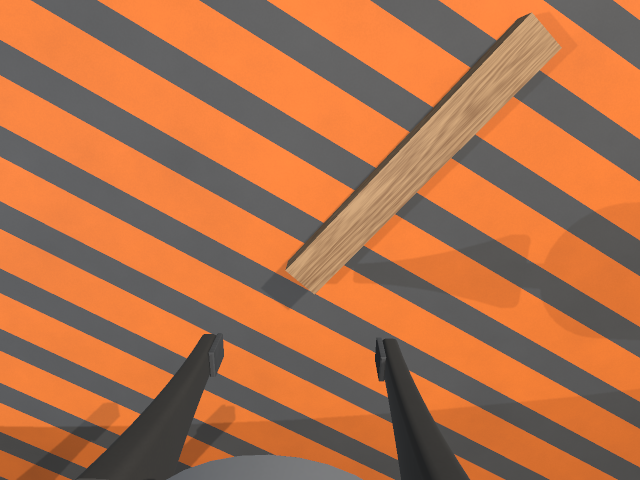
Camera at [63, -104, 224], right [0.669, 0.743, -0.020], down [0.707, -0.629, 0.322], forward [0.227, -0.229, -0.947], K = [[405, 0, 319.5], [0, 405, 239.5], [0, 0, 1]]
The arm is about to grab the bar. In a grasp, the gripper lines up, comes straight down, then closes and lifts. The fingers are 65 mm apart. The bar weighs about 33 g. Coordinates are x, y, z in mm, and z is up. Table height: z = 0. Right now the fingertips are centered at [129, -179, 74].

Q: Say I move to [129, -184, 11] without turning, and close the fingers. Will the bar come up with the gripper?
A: No.
